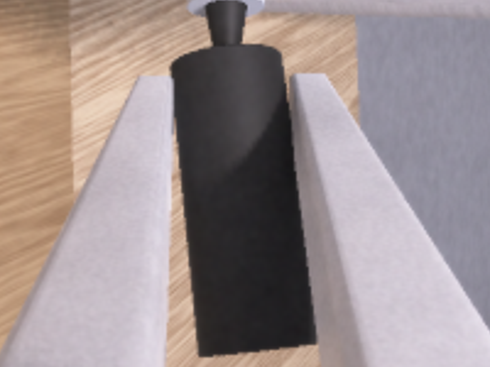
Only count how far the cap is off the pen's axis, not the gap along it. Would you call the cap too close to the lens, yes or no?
Yes

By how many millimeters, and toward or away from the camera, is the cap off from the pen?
5.4 mm toward the camera.

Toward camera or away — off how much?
5.4 mm toward the camera.

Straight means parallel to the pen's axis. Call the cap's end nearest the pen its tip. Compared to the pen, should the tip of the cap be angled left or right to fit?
Right.

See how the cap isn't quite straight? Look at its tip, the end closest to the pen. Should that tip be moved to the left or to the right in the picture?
Right
